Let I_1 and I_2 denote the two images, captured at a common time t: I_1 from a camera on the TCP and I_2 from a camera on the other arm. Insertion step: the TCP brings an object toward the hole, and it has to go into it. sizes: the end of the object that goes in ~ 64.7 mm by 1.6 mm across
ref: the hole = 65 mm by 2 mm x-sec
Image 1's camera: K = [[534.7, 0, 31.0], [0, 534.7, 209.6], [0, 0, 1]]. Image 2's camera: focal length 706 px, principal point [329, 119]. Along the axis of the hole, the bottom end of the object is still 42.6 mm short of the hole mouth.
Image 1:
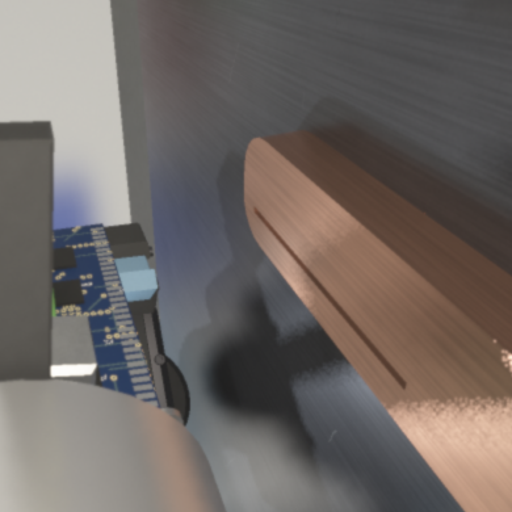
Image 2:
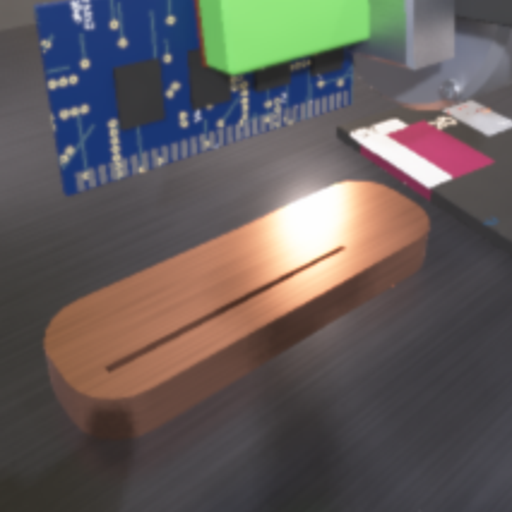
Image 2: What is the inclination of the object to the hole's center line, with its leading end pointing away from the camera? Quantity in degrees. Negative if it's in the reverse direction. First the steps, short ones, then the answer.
Leading end at [226, 143]
10 mm back along its center line: [224, 97]
If it were straight, that would be at [225, 98]
The difference has a component of 0.8 px away from the camera
At about 2.25 px/mm, that's 0.8 / 2.25 = 0.4 mm
Its back end leans asin(0.4 / 10) = 2° that way, so its leading end points towards the camera
Answer: -2
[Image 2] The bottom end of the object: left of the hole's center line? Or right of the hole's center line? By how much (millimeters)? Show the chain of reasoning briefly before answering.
Leading end at [226, 143], hole at [240, 300]
Gap along the axis ≈ 42.6 mm
Pushed straight in, it lands at [229, 307]
Its miss has a component of 10.7 px left
Scale that way ≈ 4.45 px/mm
Offset = 10.7 / 4.45 = 2.4 mm
Answer: 2.4 mm left
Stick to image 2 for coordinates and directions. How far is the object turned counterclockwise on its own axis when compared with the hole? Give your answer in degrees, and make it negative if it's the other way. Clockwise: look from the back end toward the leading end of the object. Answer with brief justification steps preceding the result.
Across its leading end, its midline runs from [71, 193] to [345, 105]
Matched to the hole, that would run from [74, 196] to [341, 103]
So it's rolled about 2° clockwise
Answer: -2
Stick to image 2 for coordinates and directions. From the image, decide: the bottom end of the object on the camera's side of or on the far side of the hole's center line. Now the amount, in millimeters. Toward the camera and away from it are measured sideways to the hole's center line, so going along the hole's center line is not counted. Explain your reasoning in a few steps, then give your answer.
Image 2: leading end at [226, 143], hole at [240, 300]
Image 1: leading end at [126, 299], hole at [312, 277]
Let g be the gap along the axis, d the offset away from image 2's camera, and s the offset to the right in image 2
s ≈ -2.4 mm
In image 2 it looks 30.5 mm out along the axis: 0.74 g + 0.67 d + 0.01 s = 30.5
In image 1 it looks 39.9 mm out along the axis: 0.91 g - 0.39 d - 0.1 s = 39.9
Solving: g = 42.8 mm, d = -1.7 mm
Answer: 1.7 mm to the camera's side
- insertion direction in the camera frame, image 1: [0.98, -0.17, -0.04]
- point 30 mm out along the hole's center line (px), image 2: [239, 191]
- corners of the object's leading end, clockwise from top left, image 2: [70, 191], [343, 103], [348, 106], [73, 195]
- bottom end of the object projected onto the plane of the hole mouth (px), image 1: [305, 270]
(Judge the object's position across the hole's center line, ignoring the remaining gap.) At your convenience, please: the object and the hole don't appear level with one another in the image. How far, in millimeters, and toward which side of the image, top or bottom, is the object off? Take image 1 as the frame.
Toward the top, 1.9 mm
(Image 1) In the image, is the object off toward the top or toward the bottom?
Top
